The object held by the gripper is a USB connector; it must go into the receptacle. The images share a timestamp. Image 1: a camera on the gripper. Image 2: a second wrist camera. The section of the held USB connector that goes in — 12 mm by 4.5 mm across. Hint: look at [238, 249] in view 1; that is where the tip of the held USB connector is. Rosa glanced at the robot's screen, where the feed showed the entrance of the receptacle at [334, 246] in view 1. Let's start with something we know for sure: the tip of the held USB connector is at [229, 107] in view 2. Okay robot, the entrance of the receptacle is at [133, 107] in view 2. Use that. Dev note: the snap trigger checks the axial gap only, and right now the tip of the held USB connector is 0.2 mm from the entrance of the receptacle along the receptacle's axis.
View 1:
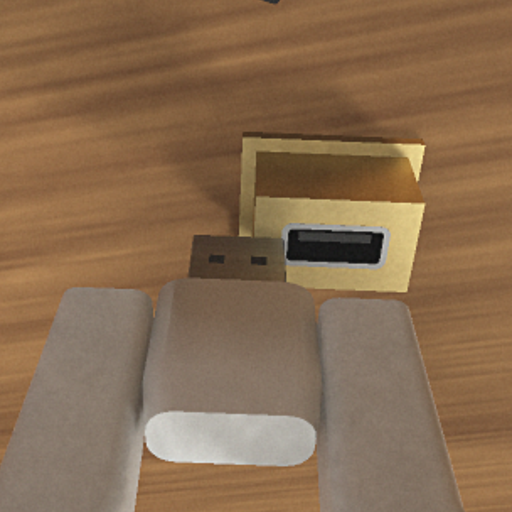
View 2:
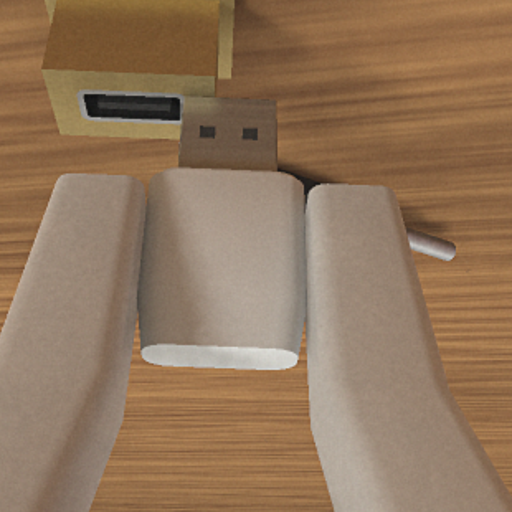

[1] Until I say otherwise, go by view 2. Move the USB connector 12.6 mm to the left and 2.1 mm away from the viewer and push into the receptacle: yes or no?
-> Yes. It's already straight, so go ahead.
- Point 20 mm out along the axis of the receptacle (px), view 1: [349, 345]
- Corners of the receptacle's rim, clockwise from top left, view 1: [288, 228], [384, 232], [379, 264], [285, 260]
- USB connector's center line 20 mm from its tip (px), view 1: [234, 349]
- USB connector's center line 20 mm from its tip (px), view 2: [224, 245]
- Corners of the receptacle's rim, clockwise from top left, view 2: [82, 93], [180, 97], [181, 120], [88, 116]
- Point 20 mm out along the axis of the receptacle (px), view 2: [115, 243]
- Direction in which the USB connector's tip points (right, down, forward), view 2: [0.03, -0.84, 0.54]
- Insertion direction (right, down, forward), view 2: [0.03, -0.84, 0.54]
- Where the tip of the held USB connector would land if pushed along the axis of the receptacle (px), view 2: [229, 106]
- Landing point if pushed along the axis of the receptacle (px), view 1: [238, 249]
